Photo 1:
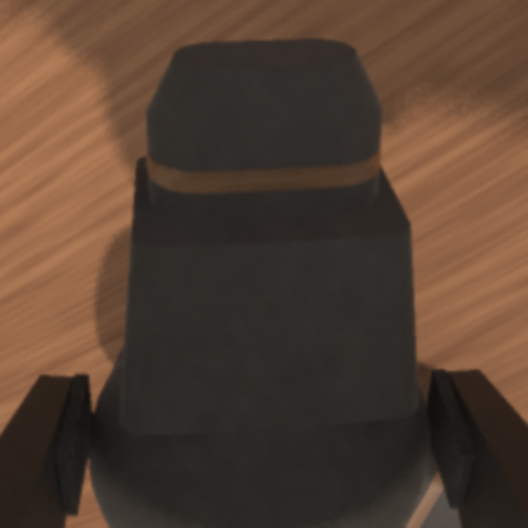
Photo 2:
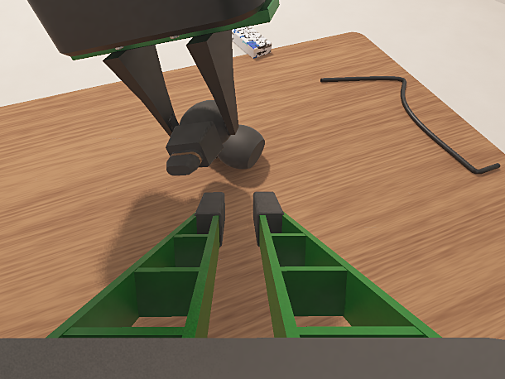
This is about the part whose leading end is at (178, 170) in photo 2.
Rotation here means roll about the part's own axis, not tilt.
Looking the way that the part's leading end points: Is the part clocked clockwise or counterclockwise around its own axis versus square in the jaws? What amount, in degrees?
clockwise, 3°
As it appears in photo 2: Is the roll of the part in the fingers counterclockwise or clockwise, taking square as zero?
counterclockwise
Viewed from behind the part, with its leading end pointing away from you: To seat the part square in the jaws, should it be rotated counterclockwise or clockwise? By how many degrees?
counterclockwise, 3°
